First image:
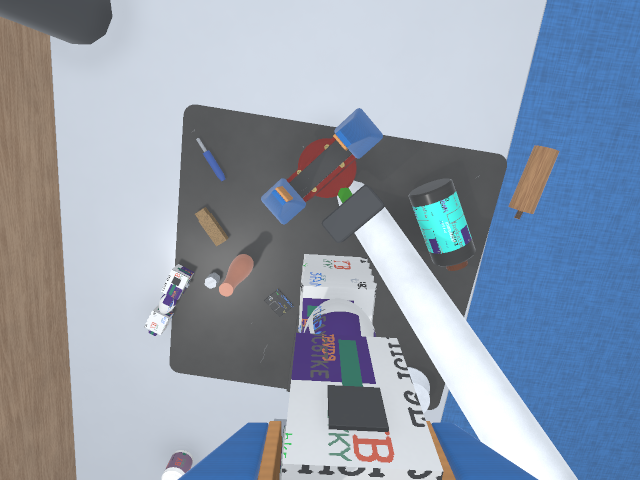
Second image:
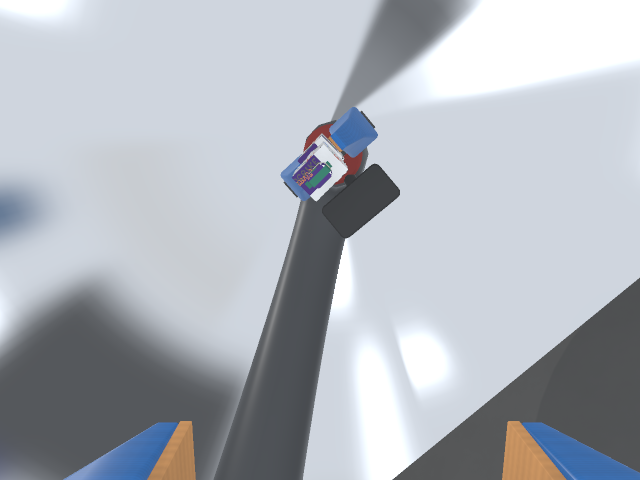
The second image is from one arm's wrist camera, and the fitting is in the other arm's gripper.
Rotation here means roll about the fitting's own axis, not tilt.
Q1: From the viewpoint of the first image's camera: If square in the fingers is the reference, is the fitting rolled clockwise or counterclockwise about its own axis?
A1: clockwise
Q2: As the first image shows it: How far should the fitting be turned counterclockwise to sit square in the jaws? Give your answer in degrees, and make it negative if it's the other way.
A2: +3
